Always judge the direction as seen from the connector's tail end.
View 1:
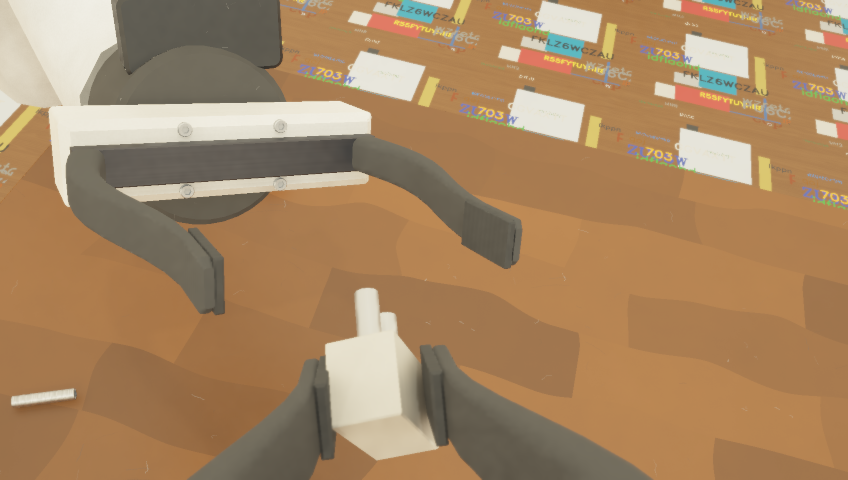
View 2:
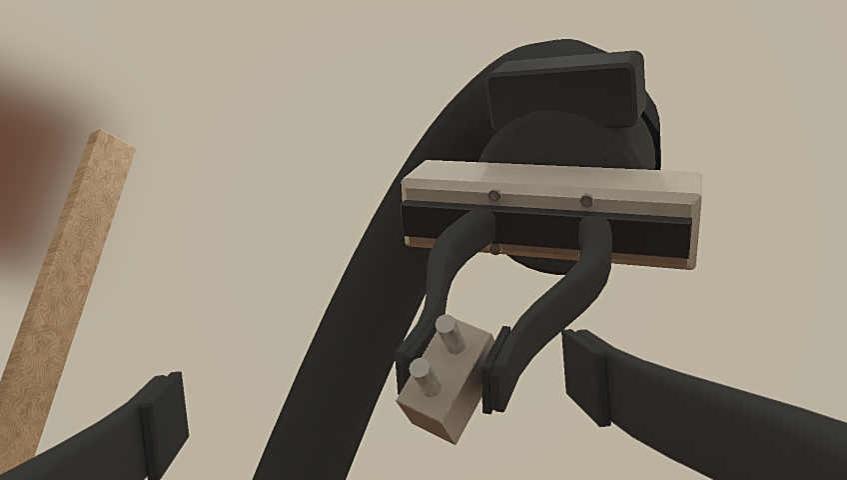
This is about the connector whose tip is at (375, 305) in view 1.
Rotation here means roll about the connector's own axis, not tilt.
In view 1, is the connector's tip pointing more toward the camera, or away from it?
Away

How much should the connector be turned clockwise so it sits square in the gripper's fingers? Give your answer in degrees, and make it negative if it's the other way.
+16

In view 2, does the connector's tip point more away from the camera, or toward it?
Toward
